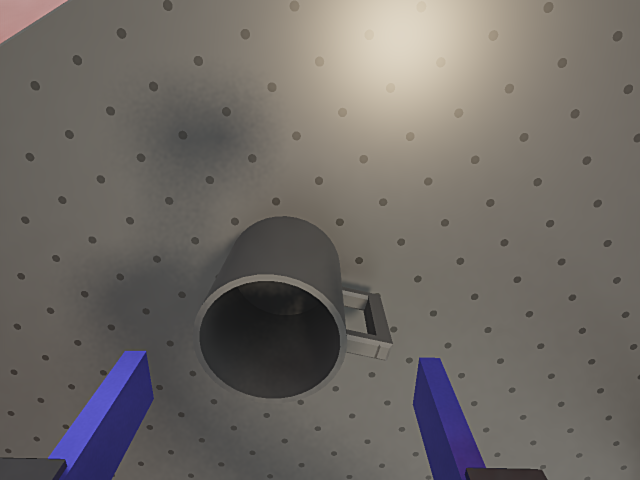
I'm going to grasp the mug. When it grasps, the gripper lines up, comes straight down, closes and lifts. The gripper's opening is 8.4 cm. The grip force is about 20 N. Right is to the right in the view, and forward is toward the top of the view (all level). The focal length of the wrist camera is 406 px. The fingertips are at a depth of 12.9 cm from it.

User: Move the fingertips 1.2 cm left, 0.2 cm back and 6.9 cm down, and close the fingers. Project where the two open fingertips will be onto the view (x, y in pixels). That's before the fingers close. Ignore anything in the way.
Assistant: (183, 278) and (359, 282)

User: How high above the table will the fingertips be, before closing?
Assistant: 9.4 cm

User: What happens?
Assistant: The fingers miss it, and close on air.

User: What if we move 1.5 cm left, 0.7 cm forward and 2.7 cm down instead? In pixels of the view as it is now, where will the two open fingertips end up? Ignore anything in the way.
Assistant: (135, 308) and (360, 313)

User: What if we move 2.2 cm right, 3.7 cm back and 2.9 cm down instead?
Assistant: (243, 397) and (444, 401)

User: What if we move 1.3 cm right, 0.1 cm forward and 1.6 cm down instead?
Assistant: (205, 340) and (441, 346)

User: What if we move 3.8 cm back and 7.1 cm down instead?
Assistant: (216, 339) and (379, 343)

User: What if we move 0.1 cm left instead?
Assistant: (149, 373) and (412, 379)

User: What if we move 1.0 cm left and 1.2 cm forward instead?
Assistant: (113, 342) and (387, 348)
